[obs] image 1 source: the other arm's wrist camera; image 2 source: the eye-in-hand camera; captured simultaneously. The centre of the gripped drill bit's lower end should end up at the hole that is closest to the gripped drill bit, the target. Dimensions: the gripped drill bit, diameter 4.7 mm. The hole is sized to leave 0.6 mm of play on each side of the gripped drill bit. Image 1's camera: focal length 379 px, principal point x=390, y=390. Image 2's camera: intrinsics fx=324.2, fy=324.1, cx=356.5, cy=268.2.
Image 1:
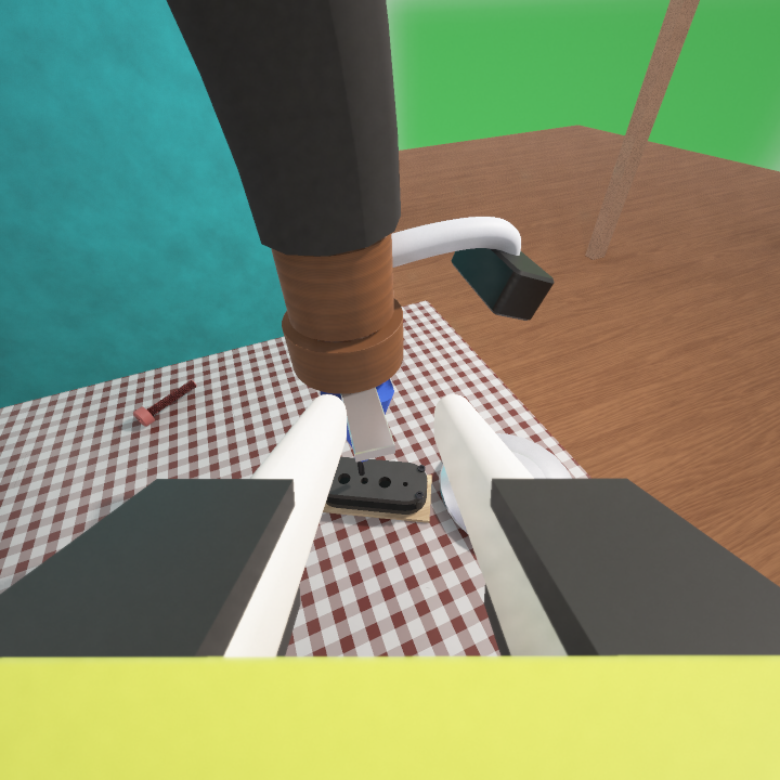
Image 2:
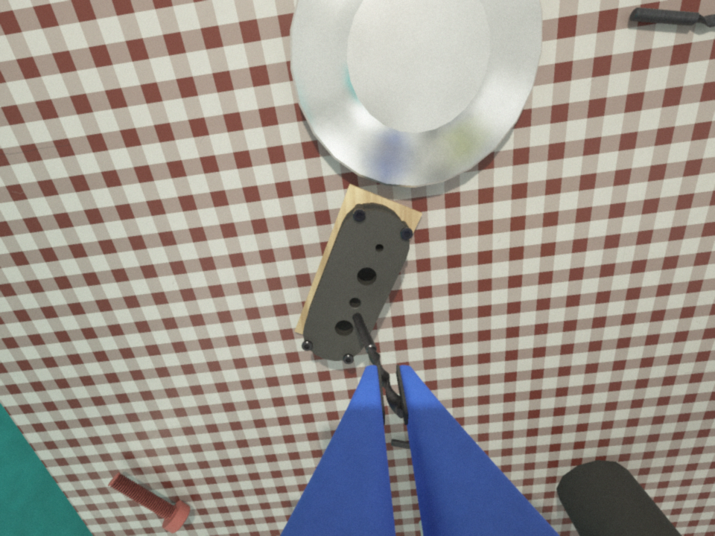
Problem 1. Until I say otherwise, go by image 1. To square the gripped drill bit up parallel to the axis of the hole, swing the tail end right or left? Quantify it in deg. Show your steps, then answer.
Leading end at x=361, y=473
20 mm back along its center line: x=360, y=463
If it were straight, that would be at x=359, y=457
The difference has a component of 0.1 px right
At about 1.37 px/mm, that's 0.1 / 1.37 = 0.1 mm
Its tail end leans asin(0.1 / 20) = 0° that way
So: 0°

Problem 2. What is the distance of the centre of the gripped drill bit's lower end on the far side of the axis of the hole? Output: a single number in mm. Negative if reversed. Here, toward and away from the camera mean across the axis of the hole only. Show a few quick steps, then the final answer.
Image 1: leading end at x=361, y=473, hole at x=364, y=480
Image 2: leading end at x=356, y=316, hole at x=355, y=303
Let g be the gap along the axis, d the offset away from image 1's camera, and s the offset to the right in image 1
s ≈ -1.0 mm
In image 1 it looks 5.7 mm out along the axis: 0.54 g + 0.84 d = 5.7
In image 2 it looks 0.9 mm across the axis (right is positive): -1.0 d + 0.06 s = 0.9
Solving: g = 12.0 mm, d = -1.0 mm
So: -1.0

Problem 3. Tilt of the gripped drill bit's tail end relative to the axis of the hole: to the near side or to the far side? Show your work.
If it were straight, the gripped drill bit would be seen about 34° from end-on
It's seen about 21° from end-on
Its tail end leans 34 - 21 = 13° to the near side, so its leading end points to the far side
So: near side
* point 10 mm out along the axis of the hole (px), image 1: x=363, y=473
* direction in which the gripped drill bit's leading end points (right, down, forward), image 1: [-0.01, 0.54, 0.84]
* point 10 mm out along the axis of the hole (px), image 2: x=354, y=312
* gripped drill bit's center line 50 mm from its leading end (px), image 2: x=388, y=387
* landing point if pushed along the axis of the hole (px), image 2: x=356, y=305
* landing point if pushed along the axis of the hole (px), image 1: x=363, y=481
